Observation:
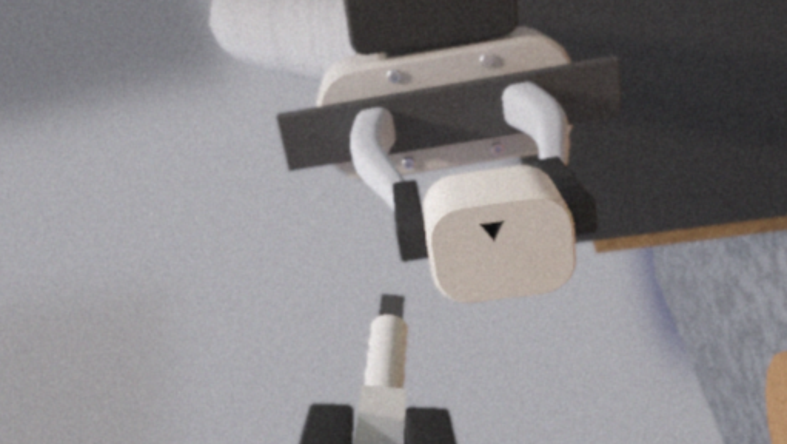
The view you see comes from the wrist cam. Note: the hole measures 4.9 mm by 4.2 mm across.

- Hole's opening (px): (492, 228)

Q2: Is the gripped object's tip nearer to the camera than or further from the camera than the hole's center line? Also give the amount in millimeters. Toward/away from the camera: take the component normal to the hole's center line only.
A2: Further, 2.6 mm

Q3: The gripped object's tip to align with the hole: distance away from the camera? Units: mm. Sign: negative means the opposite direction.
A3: -2.6
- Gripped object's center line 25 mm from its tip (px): (380, 426)

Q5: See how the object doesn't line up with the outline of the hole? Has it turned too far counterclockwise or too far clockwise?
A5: clockwise

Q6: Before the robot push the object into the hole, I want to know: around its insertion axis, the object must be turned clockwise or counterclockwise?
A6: Counterclockwise
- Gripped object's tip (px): (392, 299)

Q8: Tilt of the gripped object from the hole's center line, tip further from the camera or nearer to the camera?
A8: Nearer
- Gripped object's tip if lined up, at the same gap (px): (506, 274)

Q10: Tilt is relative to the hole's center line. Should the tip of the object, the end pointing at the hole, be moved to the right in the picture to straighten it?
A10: No
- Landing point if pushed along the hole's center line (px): (393, 251)
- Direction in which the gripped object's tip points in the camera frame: [0.11, -0.53, 0.84]
